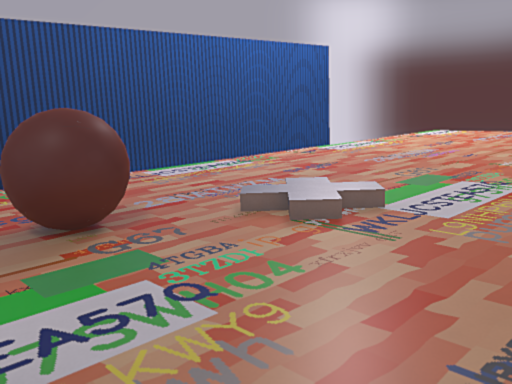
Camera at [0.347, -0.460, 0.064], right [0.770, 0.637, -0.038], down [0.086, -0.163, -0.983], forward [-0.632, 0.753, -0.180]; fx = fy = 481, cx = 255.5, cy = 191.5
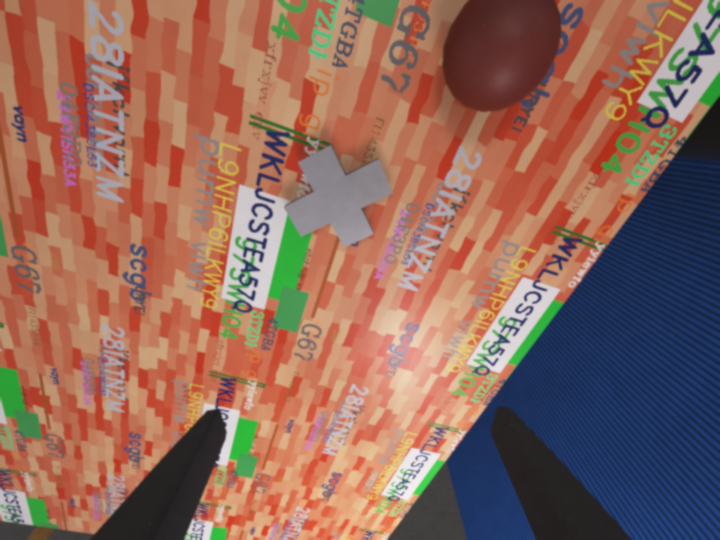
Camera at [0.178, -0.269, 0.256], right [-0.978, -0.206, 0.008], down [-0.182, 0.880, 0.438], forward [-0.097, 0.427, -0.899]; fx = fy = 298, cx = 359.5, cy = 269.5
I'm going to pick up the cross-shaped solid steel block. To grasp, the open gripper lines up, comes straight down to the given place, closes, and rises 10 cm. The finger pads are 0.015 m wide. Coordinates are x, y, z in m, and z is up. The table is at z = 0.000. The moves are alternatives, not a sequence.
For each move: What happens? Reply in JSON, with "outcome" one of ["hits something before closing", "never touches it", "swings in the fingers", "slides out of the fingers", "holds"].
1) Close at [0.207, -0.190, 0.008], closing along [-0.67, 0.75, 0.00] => {"outcome": "holds"}
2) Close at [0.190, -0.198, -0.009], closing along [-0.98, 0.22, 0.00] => {"outcome": "hits something before closing"}
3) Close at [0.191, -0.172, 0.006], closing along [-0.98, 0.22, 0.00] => {"outcome": "slides out of the fingers"}
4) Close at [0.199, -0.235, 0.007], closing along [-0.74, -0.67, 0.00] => {"outcome": "holds"}
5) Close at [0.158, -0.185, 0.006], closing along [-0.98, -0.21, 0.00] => {"outcome": "hits something before closing"}
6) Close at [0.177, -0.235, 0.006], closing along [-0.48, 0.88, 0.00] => {"outcome": "hits something before closing"}
